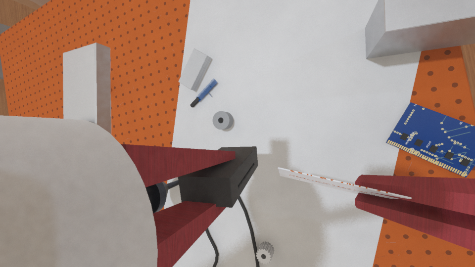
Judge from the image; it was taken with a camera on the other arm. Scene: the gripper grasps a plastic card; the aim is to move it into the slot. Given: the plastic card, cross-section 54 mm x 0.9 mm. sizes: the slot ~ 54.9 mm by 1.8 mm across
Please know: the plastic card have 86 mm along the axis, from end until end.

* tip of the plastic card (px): (279, 172)
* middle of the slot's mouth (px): (247, 173)
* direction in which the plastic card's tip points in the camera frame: [-0.94, -0.18, 0.27]
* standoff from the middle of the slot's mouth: 2.50 cm
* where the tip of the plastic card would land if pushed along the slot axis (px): (251, 171)

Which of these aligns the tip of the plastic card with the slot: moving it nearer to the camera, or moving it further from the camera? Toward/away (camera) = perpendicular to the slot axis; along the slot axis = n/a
nearer

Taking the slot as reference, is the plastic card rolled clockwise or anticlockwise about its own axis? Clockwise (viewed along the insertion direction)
clockwise

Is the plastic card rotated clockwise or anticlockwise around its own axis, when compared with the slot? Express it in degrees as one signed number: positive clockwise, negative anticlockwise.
+28

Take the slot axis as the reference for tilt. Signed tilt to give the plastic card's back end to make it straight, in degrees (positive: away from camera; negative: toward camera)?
-4°

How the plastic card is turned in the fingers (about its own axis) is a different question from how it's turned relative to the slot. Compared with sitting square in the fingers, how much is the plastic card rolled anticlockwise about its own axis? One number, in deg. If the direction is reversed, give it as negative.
-28

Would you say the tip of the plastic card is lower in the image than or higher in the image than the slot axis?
higher

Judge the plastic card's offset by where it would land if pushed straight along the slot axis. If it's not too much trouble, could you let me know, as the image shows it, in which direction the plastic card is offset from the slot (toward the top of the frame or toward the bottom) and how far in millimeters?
Toward the top of the frame, 1.8 mm
